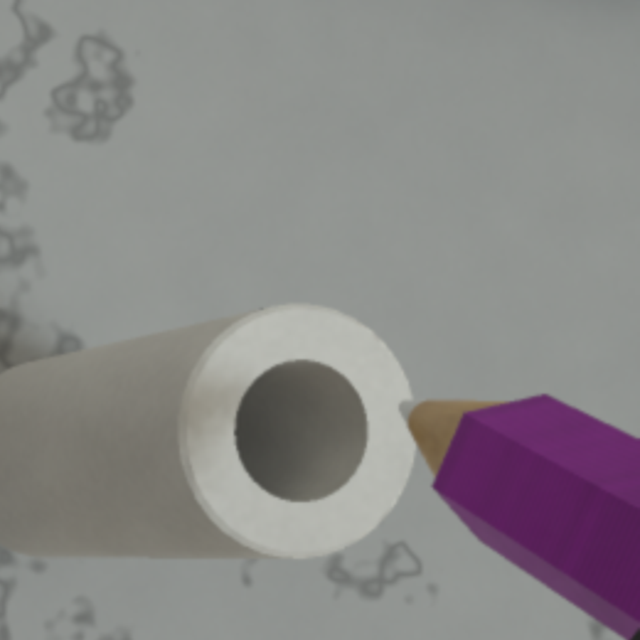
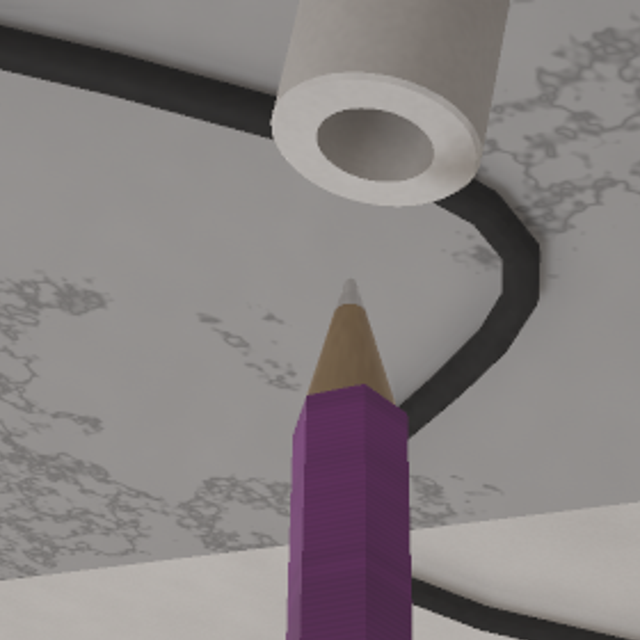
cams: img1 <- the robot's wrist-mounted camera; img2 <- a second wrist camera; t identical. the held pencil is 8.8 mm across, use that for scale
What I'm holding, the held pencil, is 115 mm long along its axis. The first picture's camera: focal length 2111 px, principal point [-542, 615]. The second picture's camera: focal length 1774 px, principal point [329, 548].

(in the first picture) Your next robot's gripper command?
Swing the held pencil's back end 15 degrees toward the top of the picture and 12 degrees to the far side, pivoting on its leading end. Shift the held pencil 0.8 mm toward the bottom of the picture. Then guide it straight in.
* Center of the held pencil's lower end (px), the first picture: [405, 406]
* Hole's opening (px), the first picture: [301, 431]
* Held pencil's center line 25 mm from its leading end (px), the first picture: [588, 512]
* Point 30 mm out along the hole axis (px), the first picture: [590, 398]
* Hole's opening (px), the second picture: [375, 146]
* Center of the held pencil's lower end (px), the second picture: [350, 282]
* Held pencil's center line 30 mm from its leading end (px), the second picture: [348, 574]
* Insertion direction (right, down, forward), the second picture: [0.18, -0.90, 0.39]
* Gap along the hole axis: 12.7 mm
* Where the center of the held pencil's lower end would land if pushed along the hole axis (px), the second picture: [377, 152]
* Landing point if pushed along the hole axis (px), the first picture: [299, 419]
